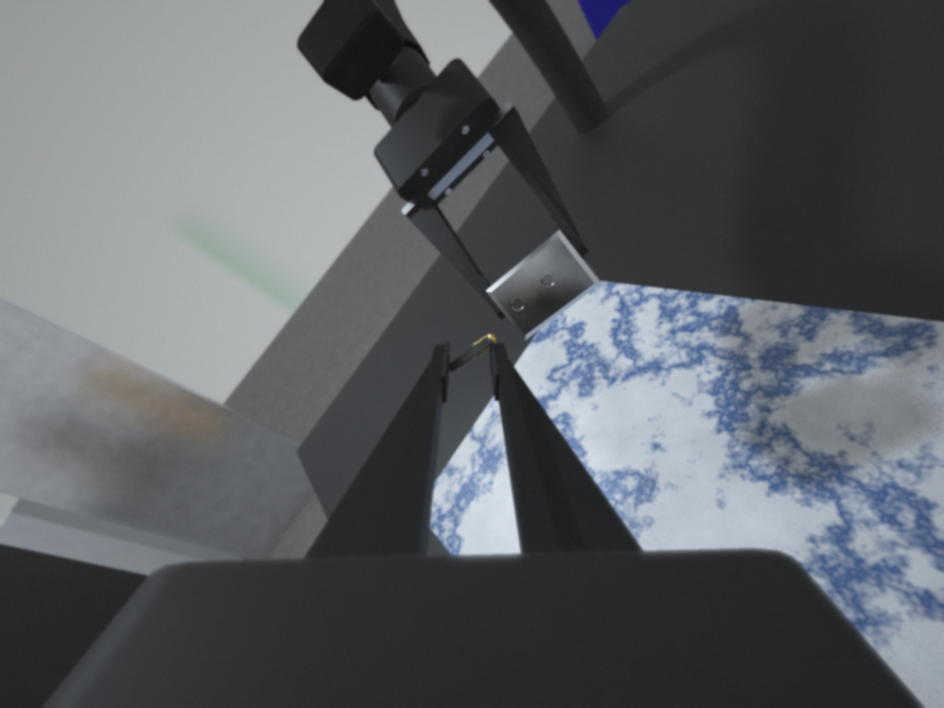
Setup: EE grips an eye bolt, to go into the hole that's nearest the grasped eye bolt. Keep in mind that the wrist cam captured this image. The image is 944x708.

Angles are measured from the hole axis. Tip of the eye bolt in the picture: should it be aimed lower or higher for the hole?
lower
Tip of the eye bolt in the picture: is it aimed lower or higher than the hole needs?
higher
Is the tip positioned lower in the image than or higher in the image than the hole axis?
lower
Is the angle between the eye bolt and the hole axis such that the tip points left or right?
right
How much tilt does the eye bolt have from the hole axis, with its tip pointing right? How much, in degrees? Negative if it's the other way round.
14.6
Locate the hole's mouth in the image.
[517, 304]
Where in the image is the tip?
[490, 340]
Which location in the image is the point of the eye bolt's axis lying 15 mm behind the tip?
[472, 352]
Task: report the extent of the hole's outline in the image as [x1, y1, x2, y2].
[511, 298, 523, 310]
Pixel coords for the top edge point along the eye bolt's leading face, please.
[490, 334]
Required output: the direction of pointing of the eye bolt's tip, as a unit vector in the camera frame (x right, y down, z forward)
[0.47, -0.33, 0.82]
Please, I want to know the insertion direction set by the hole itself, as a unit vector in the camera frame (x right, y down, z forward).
[0.23, -0.27, 0.94]
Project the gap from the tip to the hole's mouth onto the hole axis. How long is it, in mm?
Can't tell exactly from nearly end-on: roughly 55 to 78 mm. A look from the side would settle it.
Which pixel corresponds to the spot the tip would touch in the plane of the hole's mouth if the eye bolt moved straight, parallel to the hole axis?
[513, 311]
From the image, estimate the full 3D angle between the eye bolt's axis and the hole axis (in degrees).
15.6°
